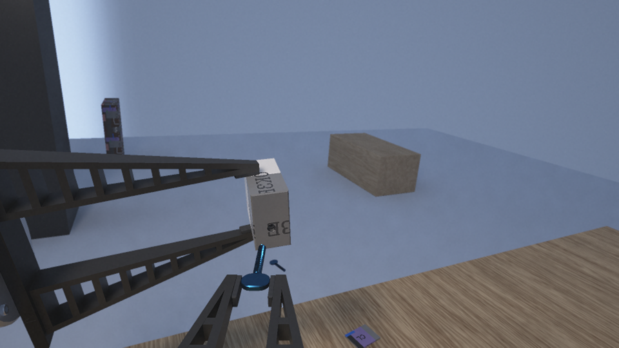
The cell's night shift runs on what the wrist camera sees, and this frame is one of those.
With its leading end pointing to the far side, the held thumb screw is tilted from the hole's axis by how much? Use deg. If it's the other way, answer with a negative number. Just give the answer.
4

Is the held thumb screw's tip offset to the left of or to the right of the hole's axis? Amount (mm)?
7 mm left

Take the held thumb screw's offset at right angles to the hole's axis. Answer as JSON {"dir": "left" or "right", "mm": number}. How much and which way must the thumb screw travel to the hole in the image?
{"dir": "right", "mm": 7}

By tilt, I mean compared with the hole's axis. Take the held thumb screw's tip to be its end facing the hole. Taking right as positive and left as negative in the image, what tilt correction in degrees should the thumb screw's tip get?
-14°

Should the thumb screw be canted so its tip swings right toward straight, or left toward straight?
Left

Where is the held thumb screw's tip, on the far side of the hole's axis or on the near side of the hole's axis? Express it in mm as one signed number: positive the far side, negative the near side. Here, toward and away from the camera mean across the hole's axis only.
3

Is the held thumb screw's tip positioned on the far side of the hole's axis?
Yes
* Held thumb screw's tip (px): (262, 247)
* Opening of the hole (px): (271, 228)
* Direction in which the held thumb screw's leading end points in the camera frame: [0.00, -0.37, 0.93]
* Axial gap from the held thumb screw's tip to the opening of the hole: 11 mm
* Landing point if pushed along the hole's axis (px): (259, 236)
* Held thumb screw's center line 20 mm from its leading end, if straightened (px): (268, 272)
